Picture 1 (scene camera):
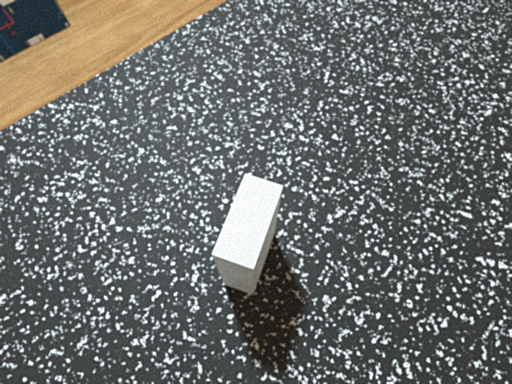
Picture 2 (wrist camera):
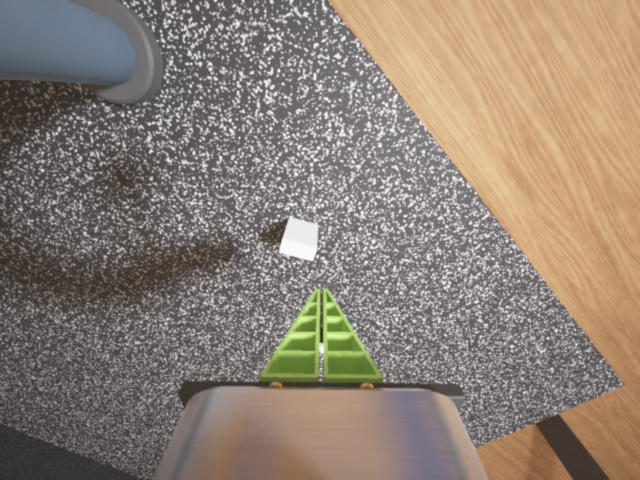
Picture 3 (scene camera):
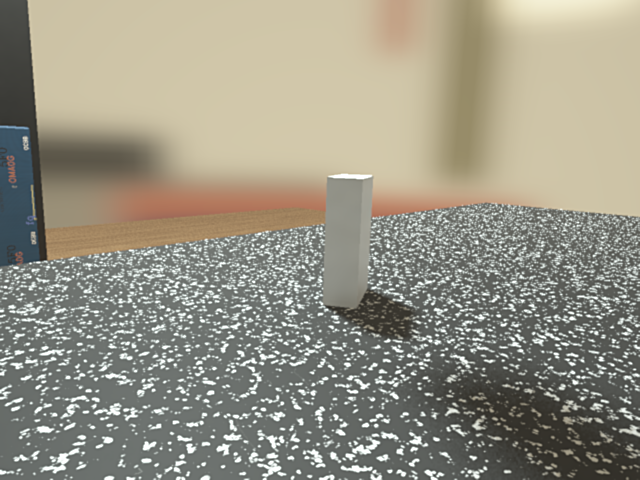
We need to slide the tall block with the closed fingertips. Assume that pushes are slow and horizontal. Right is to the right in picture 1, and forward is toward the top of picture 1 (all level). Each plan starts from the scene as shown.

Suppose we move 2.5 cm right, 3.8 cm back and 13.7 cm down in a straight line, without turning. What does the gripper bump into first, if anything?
The tall block

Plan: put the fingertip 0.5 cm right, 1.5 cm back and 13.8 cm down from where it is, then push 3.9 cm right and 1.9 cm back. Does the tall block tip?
Yes.
